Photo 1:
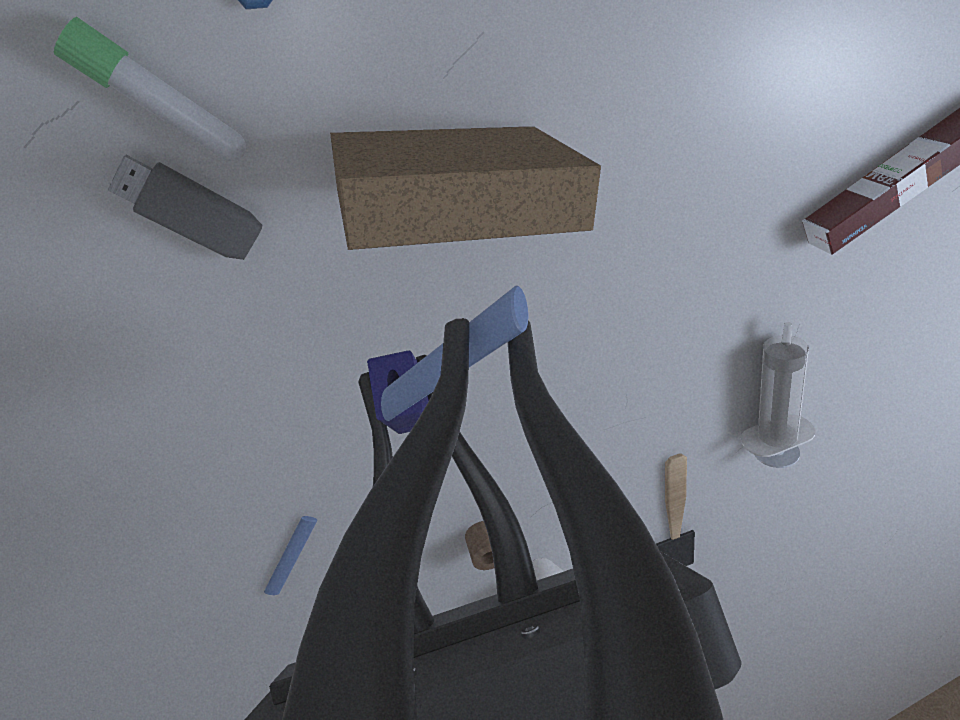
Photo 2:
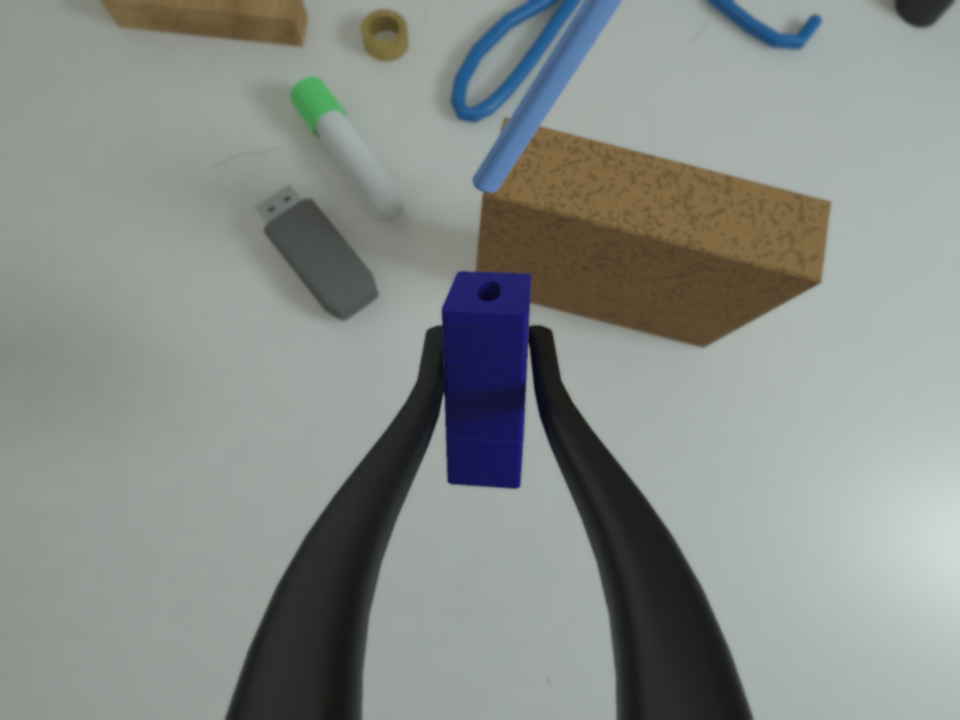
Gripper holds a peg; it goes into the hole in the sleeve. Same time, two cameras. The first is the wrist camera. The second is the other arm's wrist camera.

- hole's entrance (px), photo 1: [394, 384]
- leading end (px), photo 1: [387, 404]
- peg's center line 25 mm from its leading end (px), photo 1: [428, 374]
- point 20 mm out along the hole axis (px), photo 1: [381, 369]
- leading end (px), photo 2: [483, 186]
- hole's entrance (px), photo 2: [489, 291]
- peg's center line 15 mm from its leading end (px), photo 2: [547, 87]
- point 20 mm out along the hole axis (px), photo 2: [490, 168]
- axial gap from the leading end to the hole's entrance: 19 mm
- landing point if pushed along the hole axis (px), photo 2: [483, 312]
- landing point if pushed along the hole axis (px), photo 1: [399, 415]
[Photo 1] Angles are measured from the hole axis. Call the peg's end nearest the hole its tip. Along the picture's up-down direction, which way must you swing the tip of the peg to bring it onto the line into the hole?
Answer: Upward
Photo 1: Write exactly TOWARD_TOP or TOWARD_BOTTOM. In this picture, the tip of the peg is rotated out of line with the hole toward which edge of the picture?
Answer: TOWARD_BOTTOM
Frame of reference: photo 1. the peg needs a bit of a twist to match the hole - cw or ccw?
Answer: ccw
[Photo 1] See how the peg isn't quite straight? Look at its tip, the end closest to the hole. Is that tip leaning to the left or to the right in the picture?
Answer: Left
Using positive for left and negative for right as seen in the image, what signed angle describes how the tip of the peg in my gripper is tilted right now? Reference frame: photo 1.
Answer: 32°
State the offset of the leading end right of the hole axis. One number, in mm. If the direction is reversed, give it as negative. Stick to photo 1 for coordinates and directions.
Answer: 2
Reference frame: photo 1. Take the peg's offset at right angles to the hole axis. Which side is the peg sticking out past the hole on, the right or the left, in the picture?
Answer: right
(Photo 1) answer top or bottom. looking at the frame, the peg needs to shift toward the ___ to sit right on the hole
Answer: top
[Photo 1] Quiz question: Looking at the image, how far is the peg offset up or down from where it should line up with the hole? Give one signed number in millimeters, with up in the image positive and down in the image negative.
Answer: -9 mm
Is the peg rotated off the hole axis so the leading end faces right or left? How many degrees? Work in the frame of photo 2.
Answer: left, 33°
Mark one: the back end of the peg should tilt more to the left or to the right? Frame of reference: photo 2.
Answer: left
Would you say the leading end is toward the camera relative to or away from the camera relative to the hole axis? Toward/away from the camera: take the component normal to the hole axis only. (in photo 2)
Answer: toward
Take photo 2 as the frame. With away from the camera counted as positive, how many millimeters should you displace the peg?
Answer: 9 mm
